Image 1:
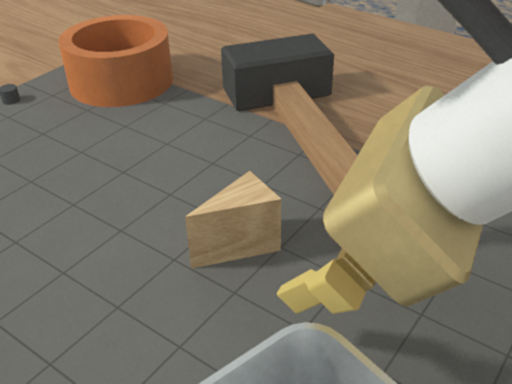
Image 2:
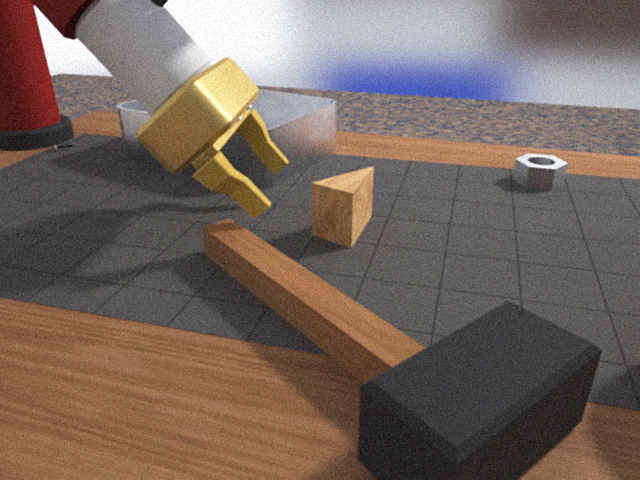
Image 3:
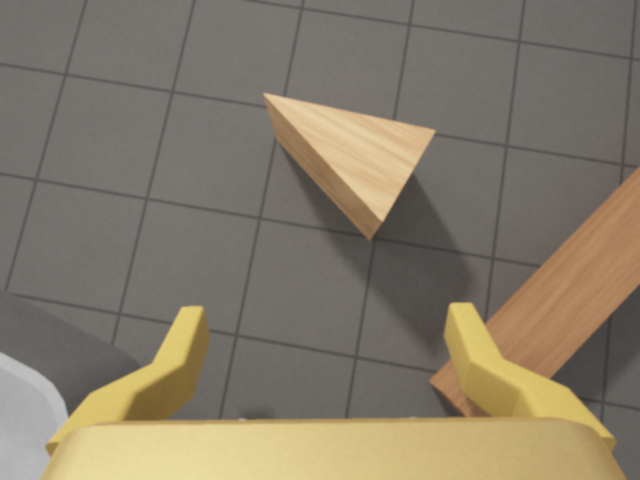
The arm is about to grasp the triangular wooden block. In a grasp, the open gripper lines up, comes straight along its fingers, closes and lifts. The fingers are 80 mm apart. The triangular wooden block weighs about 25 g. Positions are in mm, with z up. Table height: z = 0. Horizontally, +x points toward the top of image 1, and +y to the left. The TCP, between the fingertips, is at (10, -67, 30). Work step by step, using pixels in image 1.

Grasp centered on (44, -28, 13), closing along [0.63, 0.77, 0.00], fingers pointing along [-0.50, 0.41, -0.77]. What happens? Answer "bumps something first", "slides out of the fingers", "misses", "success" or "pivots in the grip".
Open fingertips: (206, 207) and (302, 258)
Their height above the table: 13 mm
Way in: clear.
The fingers overlap it by 35 mm from their tips.
Width at the pads: 33 mm
Once gripped, the pads press on it head-on.
Weight: about 25 g
Center of mass: (240, 221)
The pads can hold that.
Answer: success
